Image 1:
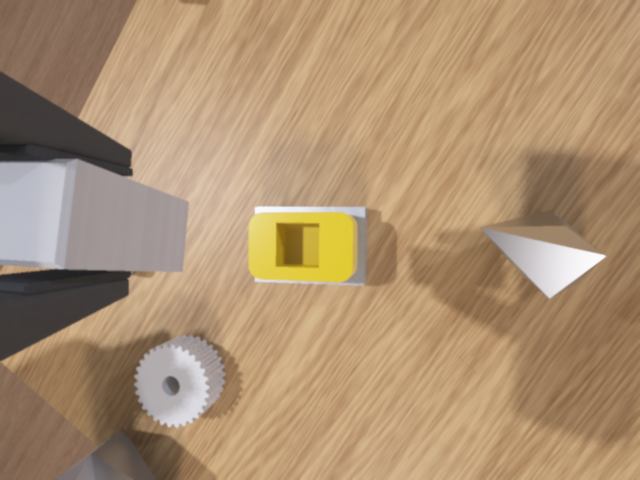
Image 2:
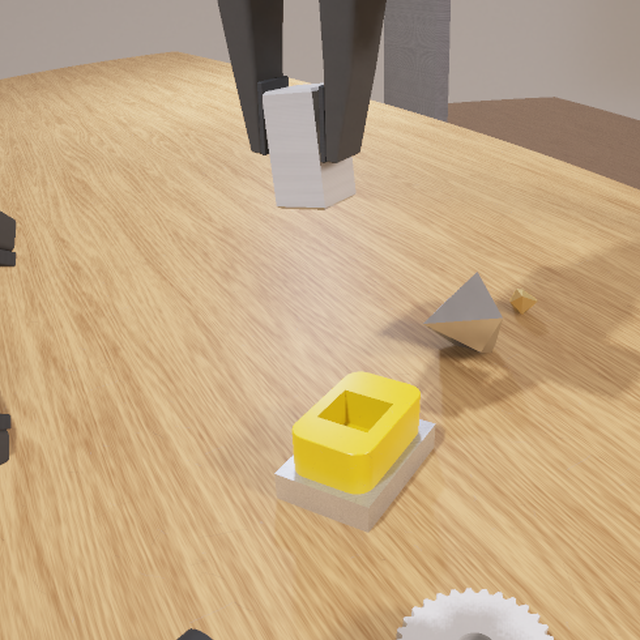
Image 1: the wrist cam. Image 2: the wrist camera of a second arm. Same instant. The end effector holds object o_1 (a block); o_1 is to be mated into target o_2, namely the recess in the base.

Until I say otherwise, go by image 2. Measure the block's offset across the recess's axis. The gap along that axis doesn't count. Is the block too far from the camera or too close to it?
Too close to the camera, by 10.2 mm.

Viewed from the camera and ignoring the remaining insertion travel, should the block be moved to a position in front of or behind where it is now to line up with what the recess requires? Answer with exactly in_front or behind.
behind

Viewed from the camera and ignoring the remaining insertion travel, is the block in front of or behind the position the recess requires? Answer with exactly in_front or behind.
in_front

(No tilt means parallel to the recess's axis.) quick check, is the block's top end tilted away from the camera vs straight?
yes

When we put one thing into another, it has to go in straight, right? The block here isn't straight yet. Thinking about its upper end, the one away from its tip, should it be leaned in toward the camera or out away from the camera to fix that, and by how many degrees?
In toward the camera, 4.6 degrees.

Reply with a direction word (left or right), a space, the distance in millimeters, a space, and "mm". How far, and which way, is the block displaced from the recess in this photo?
left 11.9 mm

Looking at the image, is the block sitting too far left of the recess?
Yes

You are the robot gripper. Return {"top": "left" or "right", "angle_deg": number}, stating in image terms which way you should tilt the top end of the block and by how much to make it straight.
{"top": "right", "angle_deg": 5.2}

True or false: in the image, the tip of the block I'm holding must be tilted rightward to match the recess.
False

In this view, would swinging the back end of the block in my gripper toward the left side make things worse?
Yes
